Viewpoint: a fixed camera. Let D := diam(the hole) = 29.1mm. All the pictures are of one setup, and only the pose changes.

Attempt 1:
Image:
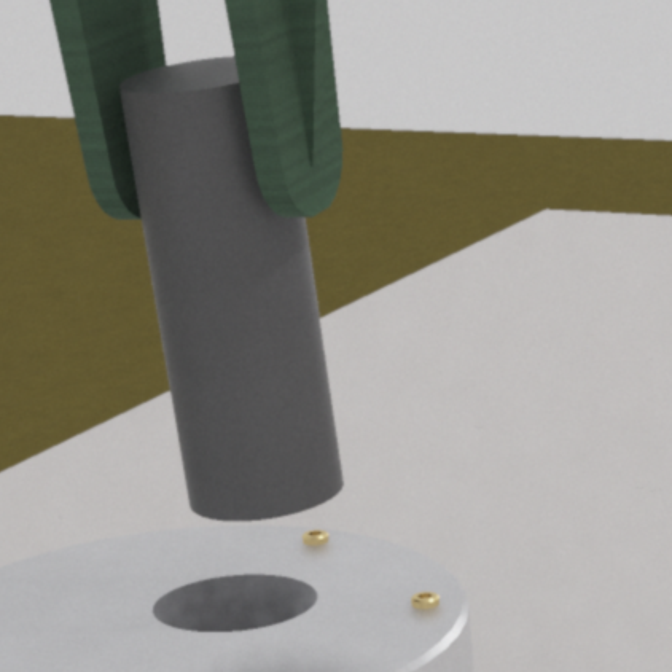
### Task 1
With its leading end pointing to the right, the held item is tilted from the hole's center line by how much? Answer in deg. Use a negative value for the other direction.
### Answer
4

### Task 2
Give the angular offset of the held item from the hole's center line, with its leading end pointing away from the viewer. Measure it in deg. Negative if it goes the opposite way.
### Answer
1

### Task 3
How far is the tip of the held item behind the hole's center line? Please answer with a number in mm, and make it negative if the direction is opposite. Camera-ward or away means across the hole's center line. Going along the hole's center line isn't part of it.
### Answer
-2
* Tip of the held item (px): (266, 493)
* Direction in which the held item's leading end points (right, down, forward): [0.13, 0.93, 0.35]

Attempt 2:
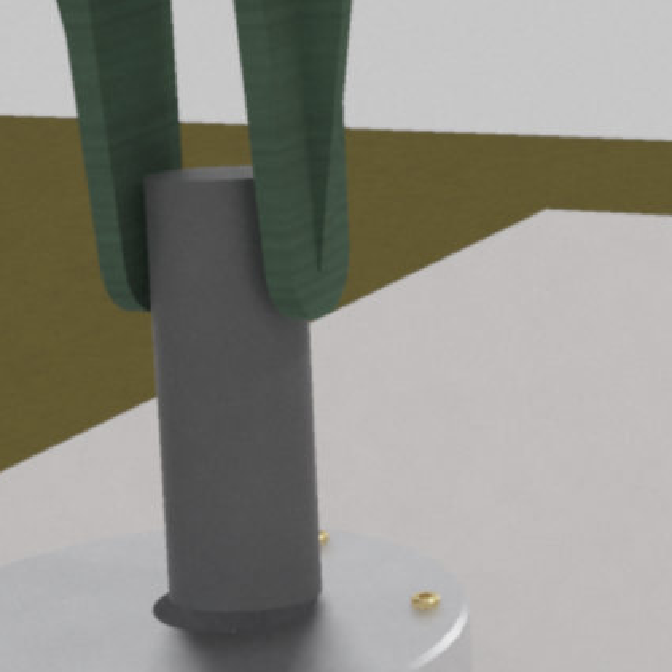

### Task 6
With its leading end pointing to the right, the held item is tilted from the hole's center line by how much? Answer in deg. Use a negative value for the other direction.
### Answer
-2

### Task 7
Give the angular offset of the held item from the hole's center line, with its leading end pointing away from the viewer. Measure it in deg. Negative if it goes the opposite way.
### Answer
-6

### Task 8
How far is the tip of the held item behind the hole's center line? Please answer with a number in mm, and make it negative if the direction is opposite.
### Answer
0
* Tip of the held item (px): (245, 593)
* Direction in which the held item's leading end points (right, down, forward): [0.04, 0.98, 0.21]

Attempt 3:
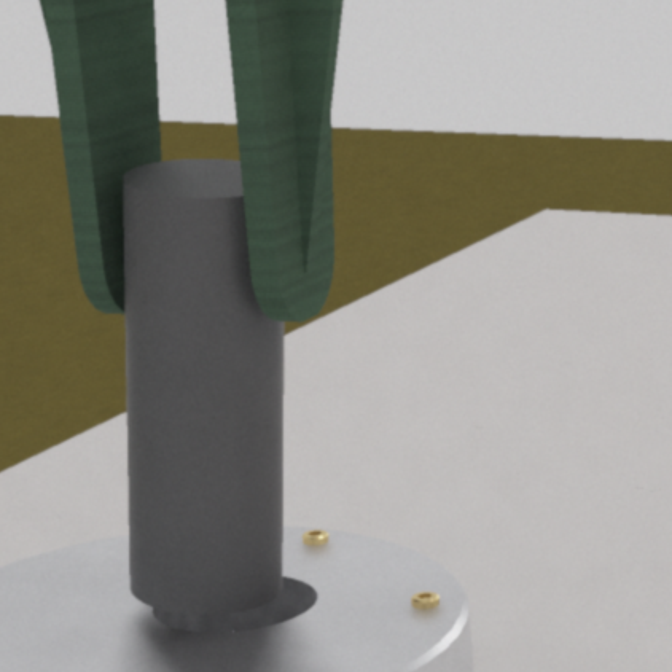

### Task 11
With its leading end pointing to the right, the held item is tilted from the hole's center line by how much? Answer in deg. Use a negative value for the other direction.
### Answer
-5

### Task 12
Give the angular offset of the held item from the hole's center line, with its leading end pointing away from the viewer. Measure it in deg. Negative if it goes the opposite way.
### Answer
3

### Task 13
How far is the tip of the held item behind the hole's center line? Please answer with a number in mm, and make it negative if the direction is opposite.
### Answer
3
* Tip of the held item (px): (206, 585)
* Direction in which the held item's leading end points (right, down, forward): [-0.02, 0.93, 0.36]

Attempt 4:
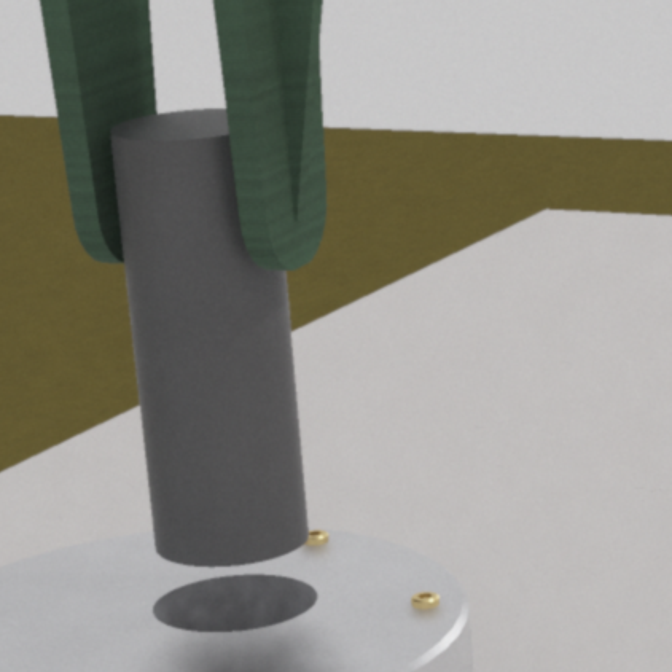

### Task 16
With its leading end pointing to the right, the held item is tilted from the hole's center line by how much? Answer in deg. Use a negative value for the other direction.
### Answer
0

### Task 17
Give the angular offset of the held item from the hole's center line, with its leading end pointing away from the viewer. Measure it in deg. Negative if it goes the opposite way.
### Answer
0

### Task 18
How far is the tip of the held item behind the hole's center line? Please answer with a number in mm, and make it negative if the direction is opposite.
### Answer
0
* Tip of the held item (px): (232, 540)
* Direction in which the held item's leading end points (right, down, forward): [0.07, 0.94, 0.33]

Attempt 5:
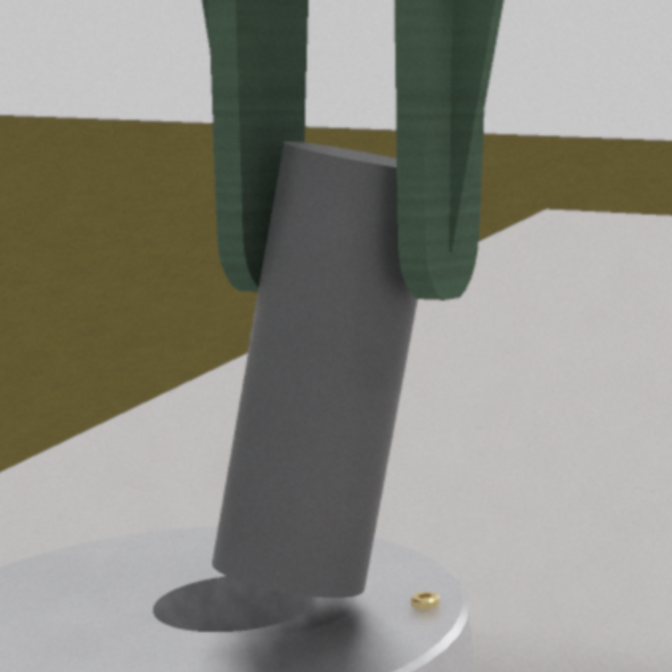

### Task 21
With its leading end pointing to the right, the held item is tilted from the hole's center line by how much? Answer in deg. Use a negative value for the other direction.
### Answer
-15

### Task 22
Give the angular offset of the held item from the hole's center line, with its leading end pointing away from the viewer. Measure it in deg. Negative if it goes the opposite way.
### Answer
-7

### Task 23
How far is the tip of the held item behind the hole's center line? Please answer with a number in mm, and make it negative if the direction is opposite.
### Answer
-6
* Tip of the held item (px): (288, 576)
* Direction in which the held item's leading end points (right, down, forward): [-0.18, 0.97, 0.19]

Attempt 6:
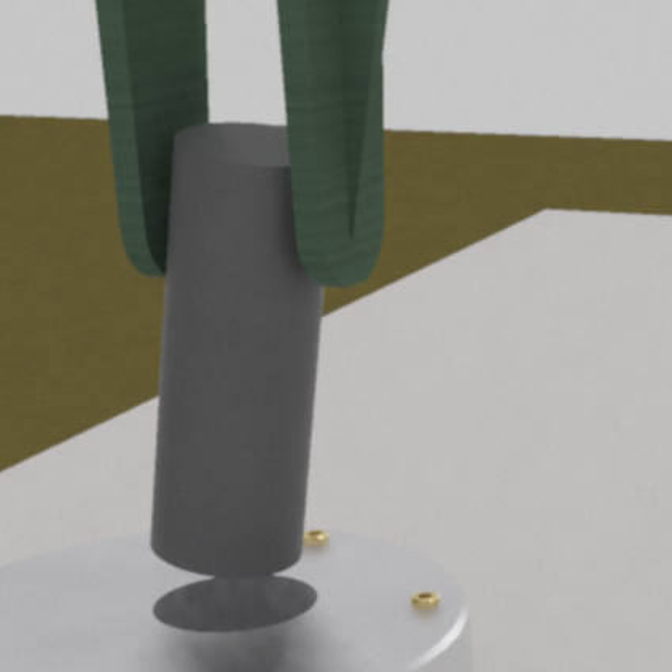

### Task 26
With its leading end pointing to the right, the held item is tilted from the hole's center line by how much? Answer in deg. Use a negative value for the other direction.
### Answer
-9

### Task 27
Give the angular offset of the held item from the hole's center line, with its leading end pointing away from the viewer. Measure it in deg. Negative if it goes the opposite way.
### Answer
5

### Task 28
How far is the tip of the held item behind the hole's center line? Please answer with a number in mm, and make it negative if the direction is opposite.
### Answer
6
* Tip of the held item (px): (226, 546)
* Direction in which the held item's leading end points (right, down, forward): [-0.09, 0.92, 0.39]

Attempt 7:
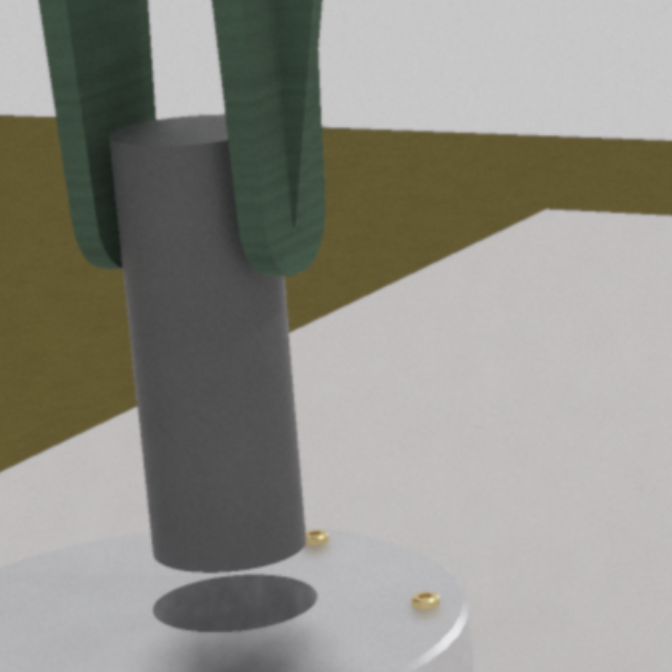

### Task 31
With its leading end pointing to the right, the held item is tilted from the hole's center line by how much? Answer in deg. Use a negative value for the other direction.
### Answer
0

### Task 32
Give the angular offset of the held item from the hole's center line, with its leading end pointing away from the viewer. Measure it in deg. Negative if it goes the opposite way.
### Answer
0

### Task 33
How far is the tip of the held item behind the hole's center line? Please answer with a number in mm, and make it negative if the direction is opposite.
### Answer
0
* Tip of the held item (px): (229, 546)
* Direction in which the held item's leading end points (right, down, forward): [0.07, 0.94, 0.32]

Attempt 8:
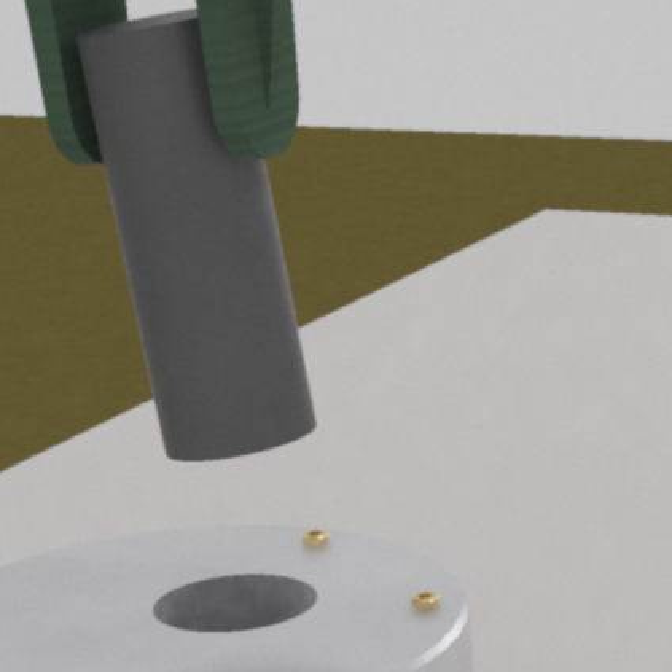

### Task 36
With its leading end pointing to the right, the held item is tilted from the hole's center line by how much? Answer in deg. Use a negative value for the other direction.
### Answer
6

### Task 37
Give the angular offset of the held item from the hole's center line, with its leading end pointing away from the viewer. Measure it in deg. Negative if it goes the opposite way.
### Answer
-4

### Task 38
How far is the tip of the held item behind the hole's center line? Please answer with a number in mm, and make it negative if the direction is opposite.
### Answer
6
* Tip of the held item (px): (241, 439)
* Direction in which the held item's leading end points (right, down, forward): [0.18, 0.95, 0.26]
